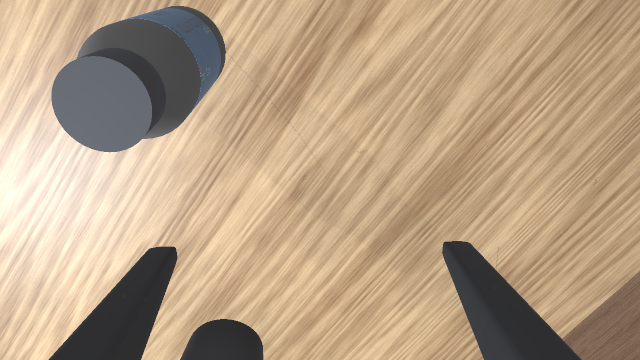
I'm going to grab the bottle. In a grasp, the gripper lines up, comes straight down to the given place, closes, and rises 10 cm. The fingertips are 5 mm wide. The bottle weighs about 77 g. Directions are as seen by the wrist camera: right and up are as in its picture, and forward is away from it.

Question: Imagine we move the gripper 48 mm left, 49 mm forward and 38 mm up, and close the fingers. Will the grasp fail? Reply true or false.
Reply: true

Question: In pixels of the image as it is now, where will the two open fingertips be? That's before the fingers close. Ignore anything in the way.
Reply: [75, 116] and [262, 114]

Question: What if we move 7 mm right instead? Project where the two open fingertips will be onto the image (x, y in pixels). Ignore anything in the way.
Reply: [209, 253] and [474, 248]

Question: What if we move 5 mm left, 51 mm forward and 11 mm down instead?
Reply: [206, 264] and [389, 260]

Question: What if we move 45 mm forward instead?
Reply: [217, 232] and [408, 228]

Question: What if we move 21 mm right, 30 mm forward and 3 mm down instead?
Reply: [276, 246] and [486, 242]
